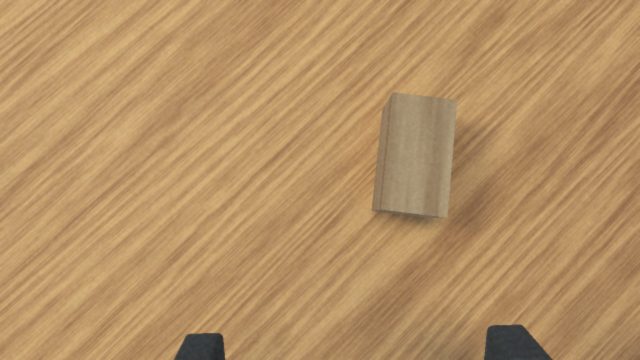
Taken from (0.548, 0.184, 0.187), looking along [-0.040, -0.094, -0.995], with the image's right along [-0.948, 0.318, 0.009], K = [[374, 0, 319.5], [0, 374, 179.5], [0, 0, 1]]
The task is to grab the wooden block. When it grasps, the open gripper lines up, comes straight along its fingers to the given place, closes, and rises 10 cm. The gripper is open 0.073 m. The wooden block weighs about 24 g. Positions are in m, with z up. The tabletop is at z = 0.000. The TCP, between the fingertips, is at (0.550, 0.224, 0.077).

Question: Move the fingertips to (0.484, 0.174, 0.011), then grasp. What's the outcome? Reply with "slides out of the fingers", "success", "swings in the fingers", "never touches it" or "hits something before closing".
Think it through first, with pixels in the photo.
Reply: Open fingertips: (361, 157) and (514, 154)
Their height above the table: 0.011 m
Way in: clear.
The fingers overlap it by 0.019 m from their tips.
Width at the pads: 0.028 m
Once gripped, the pads press on it head-on.
Weight: about 24 g
Center of mass: (411, 158)
The pads can hold that.
Answer: success
